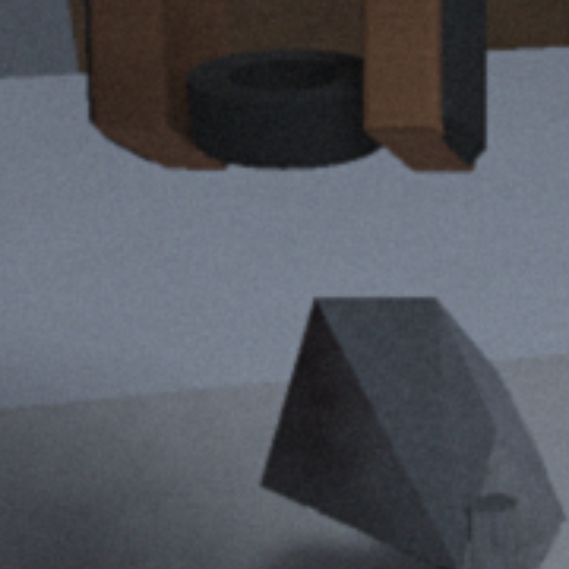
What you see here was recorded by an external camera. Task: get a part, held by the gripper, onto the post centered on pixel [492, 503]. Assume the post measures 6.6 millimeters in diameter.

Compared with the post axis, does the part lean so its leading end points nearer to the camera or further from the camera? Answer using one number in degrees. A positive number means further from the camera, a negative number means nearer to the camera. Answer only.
+4

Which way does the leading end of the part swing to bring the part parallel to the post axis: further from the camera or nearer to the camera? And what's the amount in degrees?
Nearer, 4 degrees

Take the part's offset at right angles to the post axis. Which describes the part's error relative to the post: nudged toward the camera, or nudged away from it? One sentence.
It's nudged away from the camera.

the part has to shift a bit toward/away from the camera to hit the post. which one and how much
toward, 4.1 mm

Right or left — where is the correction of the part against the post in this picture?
Right

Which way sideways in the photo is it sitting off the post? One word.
left

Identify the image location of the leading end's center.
[291, 140]

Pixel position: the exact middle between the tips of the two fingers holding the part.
[293, 151]

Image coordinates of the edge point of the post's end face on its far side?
[490, 493]

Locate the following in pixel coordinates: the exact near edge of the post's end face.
[493, 512]

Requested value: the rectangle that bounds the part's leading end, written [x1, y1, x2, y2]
[194, 113, 387, 170]

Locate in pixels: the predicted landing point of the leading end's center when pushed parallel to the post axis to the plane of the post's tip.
[329, 499]
